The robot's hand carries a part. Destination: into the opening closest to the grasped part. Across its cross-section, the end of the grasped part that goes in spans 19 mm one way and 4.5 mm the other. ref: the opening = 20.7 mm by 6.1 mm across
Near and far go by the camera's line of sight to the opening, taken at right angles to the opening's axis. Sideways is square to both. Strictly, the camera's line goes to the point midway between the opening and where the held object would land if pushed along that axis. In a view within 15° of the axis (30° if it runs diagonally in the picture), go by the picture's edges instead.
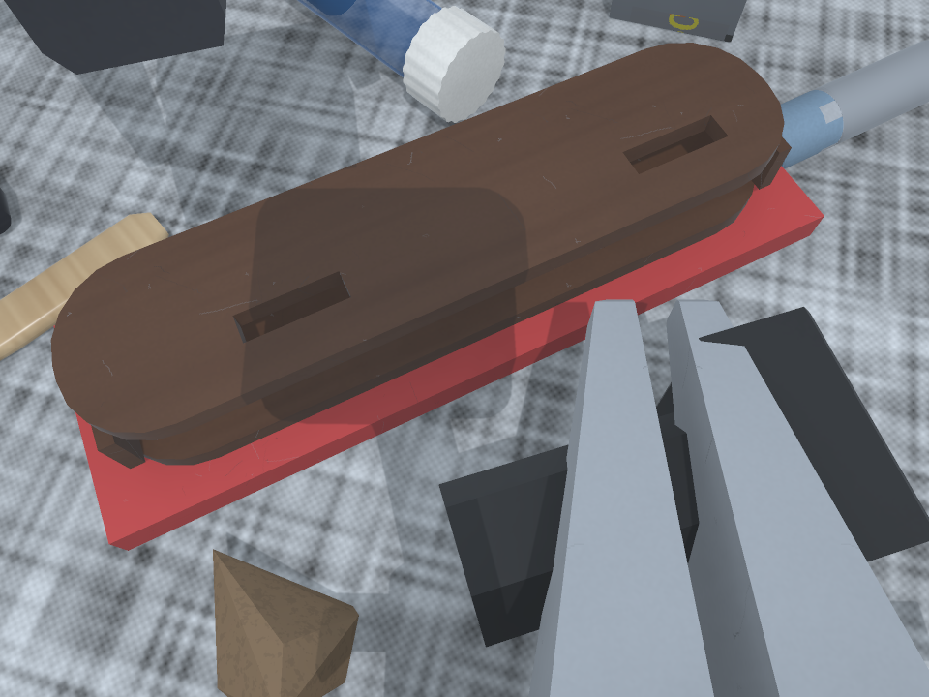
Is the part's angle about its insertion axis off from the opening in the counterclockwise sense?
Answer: No.

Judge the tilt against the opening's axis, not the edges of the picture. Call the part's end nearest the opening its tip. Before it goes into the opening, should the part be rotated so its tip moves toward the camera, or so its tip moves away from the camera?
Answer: It should be rotated so its tip moves away from the camera.

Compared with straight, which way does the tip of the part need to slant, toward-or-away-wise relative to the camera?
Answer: Away from the camera

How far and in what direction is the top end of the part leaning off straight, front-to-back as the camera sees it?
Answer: 8° away from the camera
